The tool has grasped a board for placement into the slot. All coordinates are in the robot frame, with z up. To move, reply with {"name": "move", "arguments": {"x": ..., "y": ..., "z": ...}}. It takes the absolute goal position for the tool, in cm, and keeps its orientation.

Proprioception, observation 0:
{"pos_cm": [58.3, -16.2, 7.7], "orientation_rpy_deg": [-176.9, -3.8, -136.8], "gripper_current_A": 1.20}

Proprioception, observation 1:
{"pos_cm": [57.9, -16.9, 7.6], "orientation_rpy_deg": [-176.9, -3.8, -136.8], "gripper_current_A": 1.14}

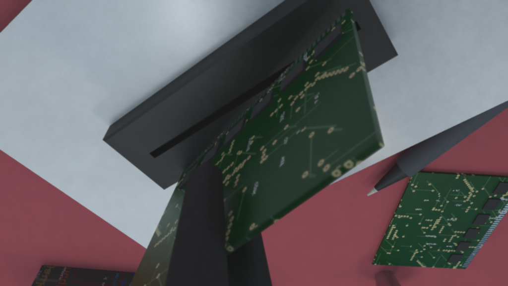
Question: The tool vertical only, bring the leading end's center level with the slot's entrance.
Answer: {"name": "move", "arguments": {"x": 57.9, "y": -16.9, "z": 7.3}}

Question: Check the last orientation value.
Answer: [-176.9, -3.8, -136.8]

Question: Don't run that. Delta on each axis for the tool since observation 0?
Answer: [-0.4, -0.7, -0.1]
